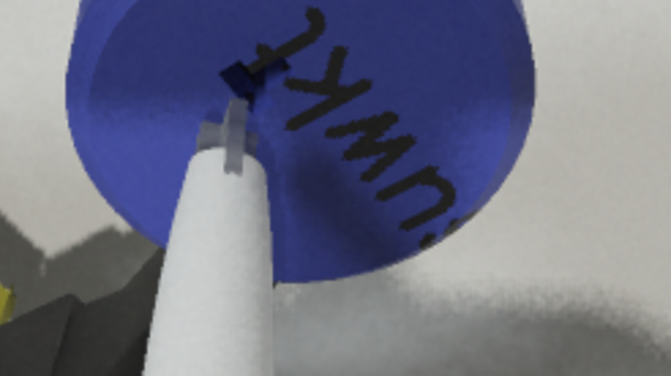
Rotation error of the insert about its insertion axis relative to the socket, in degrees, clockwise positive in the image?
-40
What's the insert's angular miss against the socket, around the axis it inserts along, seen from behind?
40 degrees counterclockwise
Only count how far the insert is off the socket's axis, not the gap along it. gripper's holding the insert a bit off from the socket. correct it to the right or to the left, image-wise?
to the right
